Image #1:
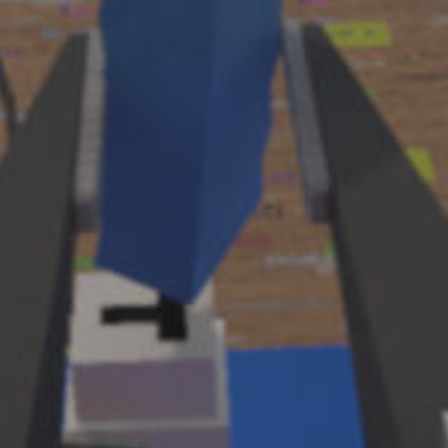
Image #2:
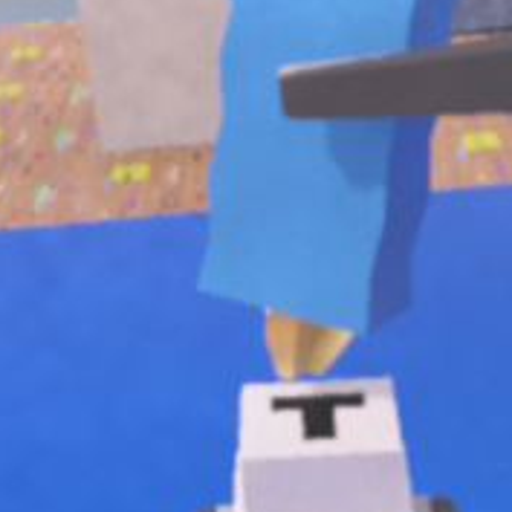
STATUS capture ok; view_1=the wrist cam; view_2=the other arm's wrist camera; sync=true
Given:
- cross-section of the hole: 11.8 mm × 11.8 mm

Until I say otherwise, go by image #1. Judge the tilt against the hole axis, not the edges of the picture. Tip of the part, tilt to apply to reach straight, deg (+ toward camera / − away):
10°
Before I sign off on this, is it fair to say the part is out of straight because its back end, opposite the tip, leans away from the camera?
No
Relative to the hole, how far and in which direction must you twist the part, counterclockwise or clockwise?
Twist it 27° counterclockwise.
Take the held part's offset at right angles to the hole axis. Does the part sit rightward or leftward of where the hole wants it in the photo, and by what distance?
Rightward, 4.8 mm
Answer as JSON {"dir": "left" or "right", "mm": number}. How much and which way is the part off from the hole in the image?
{"dir": "right", "mm": 4.8}
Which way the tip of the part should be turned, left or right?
It should be turned to the right.
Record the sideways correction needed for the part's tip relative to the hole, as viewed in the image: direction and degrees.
Right, 5°
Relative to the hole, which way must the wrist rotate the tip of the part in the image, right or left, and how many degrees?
Right, 5 degrees
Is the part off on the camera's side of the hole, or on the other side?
the other side
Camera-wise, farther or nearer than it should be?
Farther
